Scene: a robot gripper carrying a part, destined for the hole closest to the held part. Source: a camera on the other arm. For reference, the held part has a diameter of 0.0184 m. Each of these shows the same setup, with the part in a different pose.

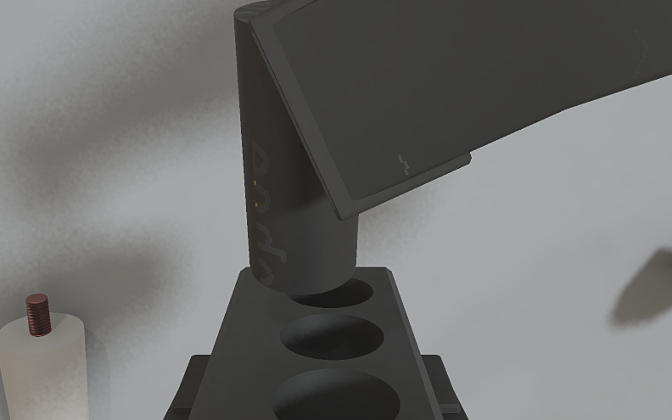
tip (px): (303, 261)
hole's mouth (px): (331, 335)
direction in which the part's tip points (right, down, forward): [-0.01, 0.84, 0.54]
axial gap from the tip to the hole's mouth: 14 mm

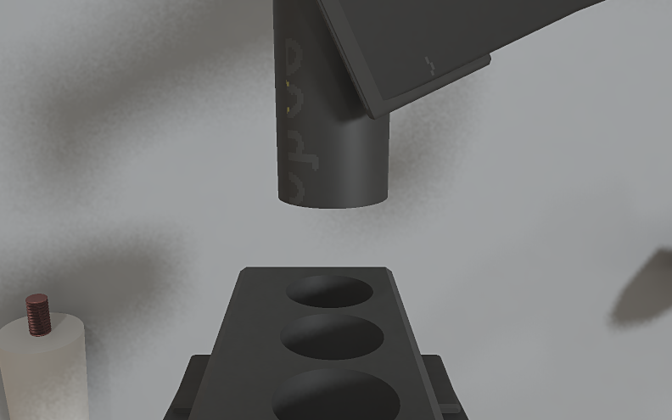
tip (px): (332, 195)
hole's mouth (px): (331, 335)
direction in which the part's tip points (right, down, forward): [0.01, 0.96, 0.29]
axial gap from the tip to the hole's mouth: 26 mm

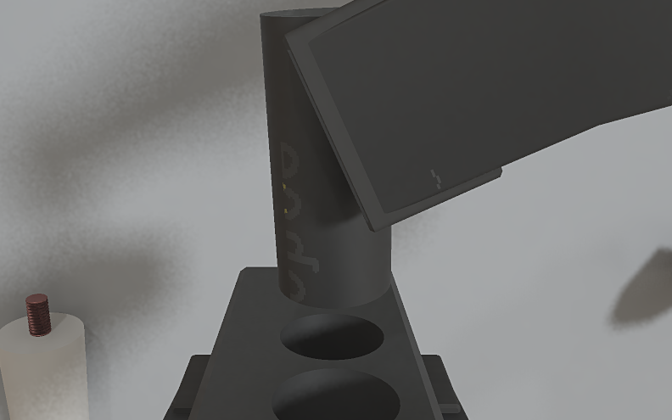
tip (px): (334, 280)
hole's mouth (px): (331, 335)
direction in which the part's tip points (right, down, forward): [0.04, 0.91, 0.40]
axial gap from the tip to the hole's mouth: 13 mm
